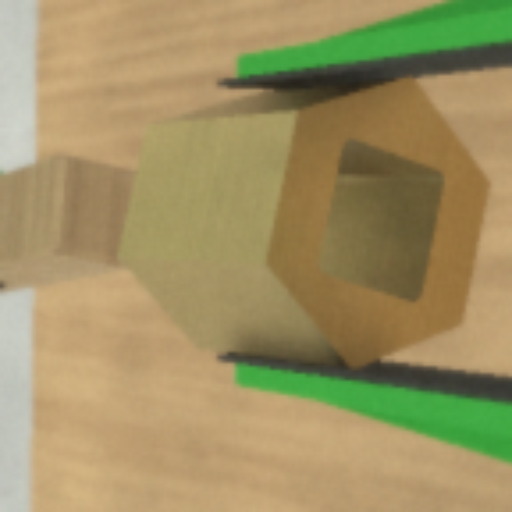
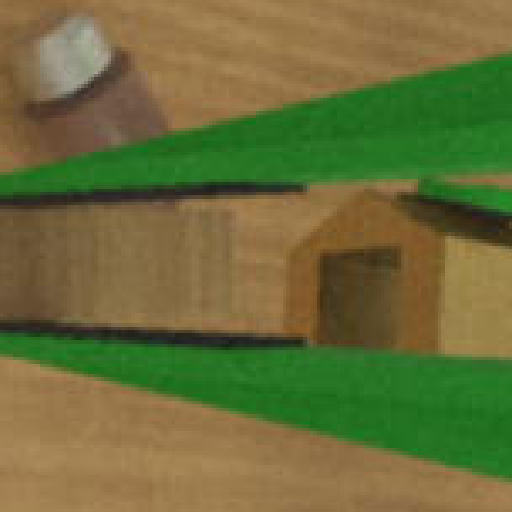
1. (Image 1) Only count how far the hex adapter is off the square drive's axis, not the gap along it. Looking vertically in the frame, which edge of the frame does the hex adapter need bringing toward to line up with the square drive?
The top edge
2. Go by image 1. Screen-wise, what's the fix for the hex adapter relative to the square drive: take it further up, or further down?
Take it further up on the screen.
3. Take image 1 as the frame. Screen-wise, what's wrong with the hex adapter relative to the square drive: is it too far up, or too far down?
It's too far down on the screen.
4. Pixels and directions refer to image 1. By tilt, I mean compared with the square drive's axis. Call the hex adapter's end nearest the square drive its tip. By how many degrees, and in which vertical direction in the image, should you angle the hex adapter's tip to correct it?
8° down
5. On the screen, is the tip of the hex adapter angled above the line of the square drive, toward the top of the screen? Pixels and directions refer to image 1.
Yes
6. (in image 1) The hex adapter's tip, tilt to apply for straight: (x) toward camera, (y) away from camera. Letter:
x
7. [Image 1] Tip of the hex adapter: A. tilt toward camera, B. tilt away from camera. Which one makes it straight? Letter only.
A
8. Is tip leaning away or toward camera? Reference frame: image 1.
away
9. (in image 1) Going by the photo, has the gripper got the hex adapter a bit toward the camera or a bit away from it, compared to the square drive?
A bit toward the camera, 1 mm.
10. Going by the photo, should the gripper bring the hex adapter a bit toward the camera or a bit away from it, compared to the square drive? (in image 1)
A bit away from the camera, 1 mm.
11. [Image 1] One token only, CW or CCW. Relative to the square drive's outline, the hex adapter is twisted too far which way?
CW
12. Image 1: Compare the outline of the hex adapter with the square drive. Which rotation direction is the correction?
Counterclockwise
